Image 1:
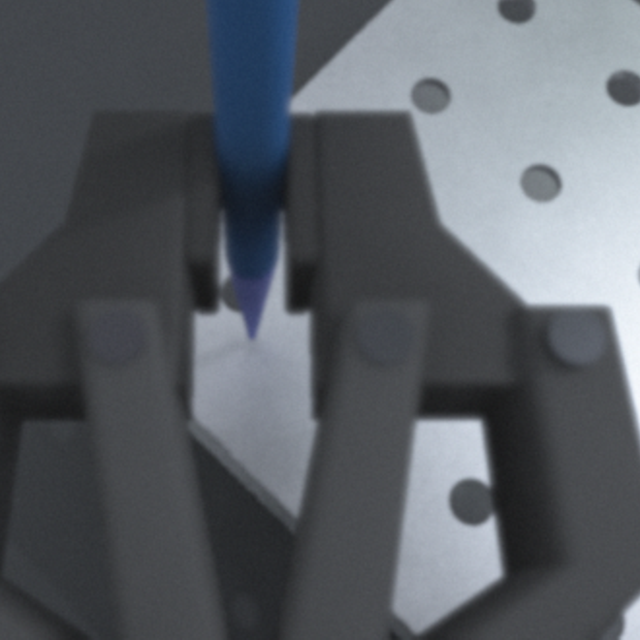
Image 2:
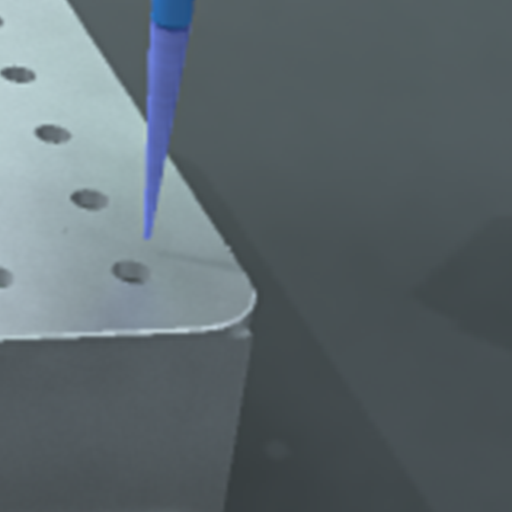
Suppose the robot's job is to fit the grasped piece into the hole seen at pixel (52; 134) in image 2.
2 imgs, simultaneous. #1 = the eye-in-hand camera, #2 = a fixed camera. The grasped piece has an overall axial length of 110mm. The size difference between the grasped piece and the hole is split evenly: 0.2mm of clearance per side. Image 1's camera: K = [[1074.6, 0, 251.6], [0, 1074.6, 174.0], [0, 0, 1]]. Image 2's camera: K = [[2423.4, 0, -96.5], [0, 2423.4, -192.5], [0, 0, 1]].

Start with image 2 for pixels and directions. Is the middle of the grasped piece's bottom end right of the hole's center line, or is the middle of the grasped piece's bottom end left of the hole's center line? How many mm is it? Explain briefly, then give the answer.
Tip at (147, 237), hole at (52, 134)
Gap along the axis ≈ 2.4 mm
Pushed straight in, it lands at (145, 250)
Its miss has a component of 107.6 px right
Scale that way ≈ 5.95 px/mm
Offset = 107.6 / 5.95 = 18.1 mm
So: 18.1 mm right
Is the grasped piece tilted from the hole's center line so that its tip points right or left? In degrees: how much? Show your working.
Tip at (147, 237)
30 mm back along its center line: (165, 71)
If it were straight, that would be at (171, 70)
The difference has a component of 6.4 px left
At about 6.41 px/mm, that's 6.4 / 6.41 = 1.0 mm
Its tail end leans asin(1.0 / 30) = 2° that way, so its tip points right
So: 2° right
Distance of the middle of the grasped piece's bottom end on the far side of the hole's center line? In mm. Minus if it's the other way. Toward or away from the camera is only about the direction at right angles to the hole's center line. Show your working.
Tip at (147, 237), hole at (52, 134)
Gap along the axis ≈ 2.4 mm
Pushed straight in, it lands at (145, 250)
Its miss has a component of 100.6 px toward the camera
Scale that way ≈ 2.85 px/mm
Offset = 100.6 / 2.85 = 35.3 mm
So: -35.3
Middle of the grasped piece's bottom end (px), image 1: (252, 335)
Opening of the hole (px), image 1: (471, 501)
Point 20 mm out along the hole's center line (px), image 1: (498, 489)
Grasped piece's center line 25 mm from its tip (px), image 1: (252, 287)
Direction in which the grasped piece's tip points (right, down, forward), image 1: [0.00, 0.39, 0.92]
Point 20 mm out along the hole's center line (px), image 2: (66, 31)
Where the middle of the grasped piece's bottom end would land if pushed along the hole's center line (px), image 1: (252, 339)
